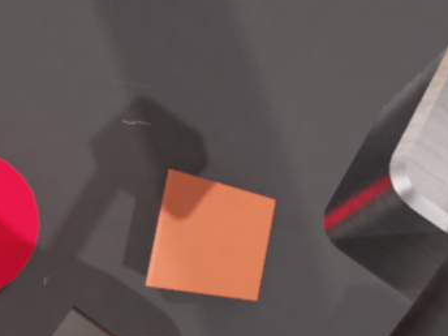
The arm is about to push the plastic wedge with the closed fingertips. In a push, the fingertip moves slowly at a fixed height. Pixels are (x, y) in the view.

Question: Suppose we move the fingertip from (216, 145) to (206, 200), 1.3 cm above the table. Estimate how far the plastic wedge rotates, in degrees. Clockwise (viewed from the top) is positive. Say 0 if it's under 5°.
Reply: 0
